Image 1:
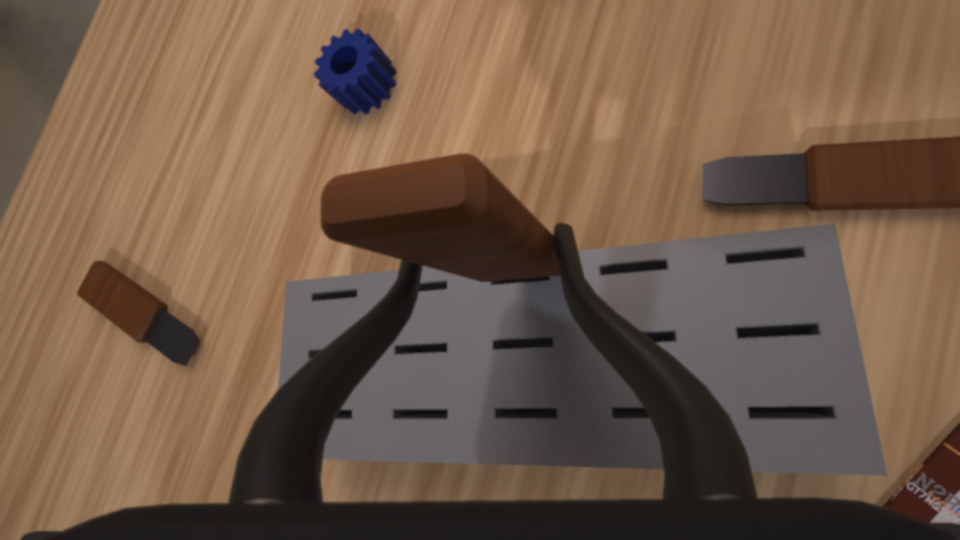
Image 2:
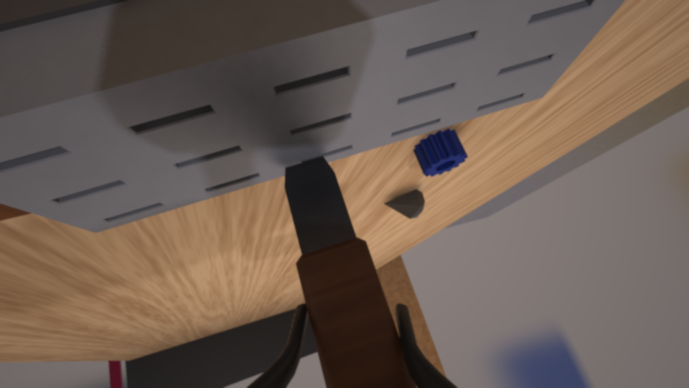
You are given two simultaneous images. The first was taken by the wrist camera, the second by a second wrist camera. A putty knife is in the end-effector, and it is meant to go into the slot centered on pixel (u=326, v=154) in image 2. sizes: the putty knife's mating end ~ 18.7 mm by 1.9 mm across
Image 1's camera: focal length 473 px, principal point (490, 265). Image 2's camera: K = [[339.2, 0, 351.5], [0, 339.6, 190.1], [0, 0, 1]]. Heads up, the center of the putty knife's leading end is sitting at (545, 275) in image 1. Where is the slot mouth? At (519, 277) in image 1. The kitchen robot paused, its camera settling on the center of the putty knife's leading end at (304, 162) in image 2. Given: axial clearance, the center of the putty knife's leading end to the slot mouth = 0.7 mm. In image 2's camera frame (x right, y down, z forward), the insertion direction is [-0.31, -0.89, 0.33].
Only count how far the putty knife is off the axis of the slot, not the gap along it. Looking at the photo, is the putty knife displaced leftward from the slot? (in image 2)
Yes
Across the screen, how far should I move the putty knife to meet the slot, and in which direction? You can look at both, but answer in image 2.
8.8 mm to the right
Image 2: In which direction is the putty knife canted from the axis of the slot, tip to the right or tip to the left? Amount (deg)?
0°
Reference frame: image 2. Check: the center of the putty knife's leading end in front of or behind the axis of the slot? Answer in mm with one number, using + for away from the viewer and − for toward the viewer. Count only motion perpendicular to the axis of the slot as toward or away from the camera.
-0.4
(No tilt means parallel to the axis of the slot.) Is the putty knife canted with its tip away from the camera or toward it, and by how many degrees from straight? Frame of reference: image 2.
Tip away from the camera, 5°
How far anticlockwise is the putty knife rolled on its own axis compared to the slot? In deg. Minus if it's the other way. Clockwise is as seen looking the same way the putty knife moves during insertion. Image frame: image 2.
0
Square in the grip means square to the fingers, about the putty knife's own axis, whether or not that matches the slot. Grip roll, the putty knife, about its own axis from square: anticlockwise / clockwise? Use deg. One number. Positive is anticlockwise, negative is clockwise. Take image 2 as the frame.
+3
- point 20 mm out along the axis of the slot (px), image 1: (501, 264)
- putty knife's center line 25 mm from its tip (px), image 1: (527, 266)
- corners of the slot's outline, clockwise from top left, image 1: (490, 276), (548, 270), (549, 279), (490, 284)
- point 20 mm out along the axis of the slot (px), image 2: (342, 202)
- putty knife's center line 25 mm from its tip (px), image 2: (322, 223)
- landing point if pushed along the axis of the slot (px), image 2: (304, 161)
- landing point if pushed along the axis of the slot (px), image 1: (545, 276)
